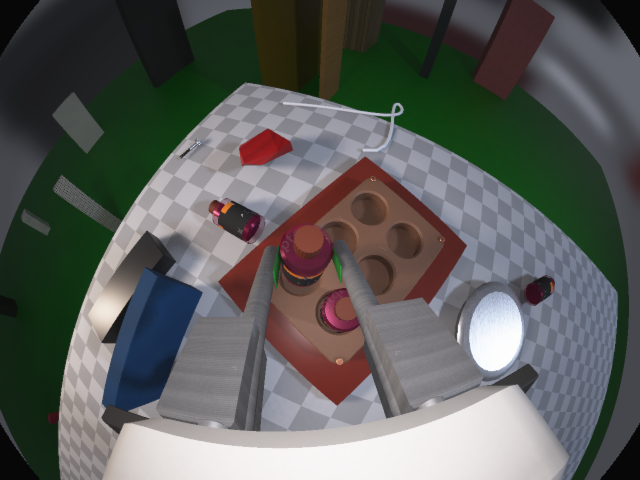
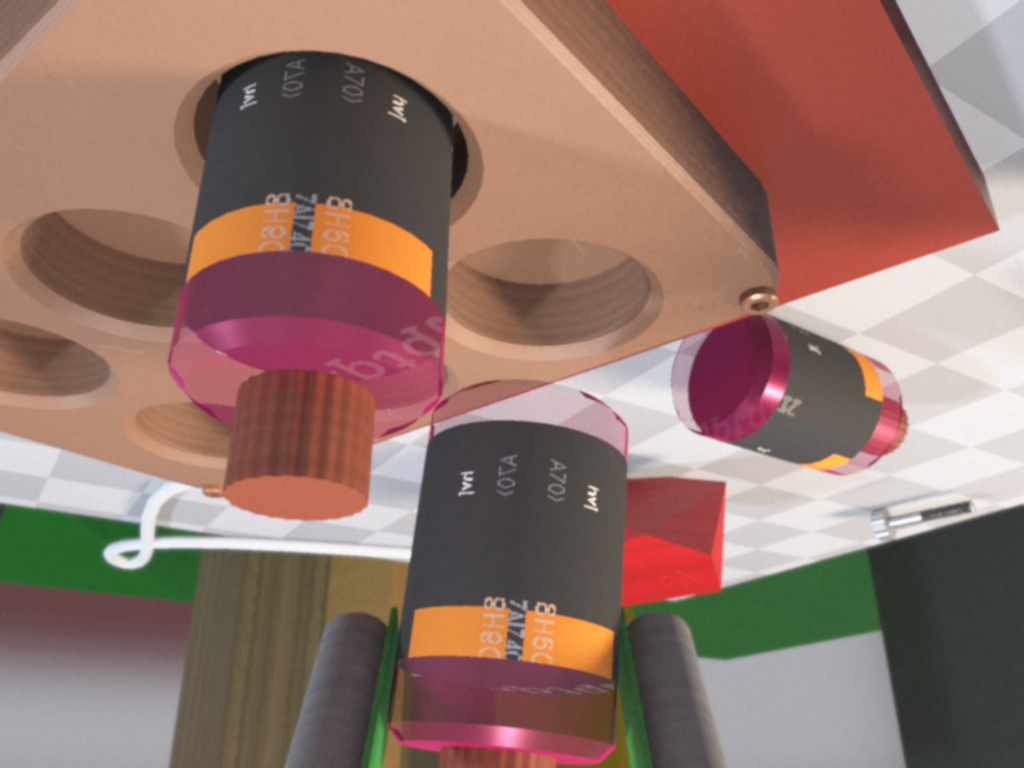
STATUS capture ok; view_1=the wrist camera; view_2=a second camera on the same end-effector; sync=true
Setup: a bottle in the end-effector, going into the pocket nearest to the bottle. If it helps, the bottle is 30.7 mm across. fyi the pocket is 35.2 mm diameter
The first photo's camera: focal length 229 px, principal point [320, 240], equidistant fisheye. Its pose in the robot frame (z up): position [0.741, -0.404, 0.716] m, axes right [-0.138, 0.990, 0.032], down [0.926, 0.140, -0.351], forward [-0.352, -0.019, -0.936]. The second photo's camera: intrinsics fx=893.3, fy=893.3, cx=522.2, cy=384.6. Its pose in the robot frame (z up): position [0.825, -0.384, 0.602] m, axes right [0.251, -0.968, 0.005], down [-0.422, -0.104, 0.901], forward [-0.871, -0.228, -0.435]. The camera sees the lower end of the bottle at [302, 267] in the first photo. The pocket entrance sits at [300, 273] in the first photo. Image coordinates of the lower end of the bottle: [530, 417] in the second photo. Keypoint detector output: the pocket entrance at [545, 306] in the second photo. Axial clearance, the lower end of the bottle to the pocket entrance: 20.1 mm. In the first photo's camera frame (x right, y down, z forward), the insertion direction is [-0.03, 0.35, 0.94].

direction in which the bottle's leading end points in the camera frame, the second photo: [0.09, -0.90, 0.43]
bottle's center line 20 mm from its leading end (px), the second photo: [518, 541]
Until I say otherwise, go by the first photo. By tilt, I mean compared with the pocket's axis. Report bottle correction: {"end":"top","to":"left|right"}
{"end":"top","to":"left"}
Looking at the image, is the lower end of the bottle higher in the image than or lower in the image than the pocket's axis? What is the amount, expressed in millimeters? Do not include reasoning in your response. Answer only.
higher, 0.2 mm
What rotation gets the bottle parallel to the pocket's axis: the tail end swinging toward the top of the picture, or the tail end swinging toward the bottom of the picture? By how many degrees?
down, 1 degree
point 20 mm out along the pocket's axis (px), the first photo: [298, 267]
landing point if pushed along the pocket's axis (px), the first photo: [303, 273]
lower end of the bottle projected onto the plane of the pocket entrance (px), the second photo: [529, 306]
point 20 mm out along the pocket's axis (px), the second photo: [547, 416]
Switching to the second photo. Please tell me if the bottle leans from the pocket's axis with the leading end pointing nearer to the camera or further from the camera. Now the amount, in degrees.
0 degrees
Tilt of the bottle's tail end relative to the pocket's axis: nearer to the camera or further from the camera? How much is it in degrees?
0 degrees
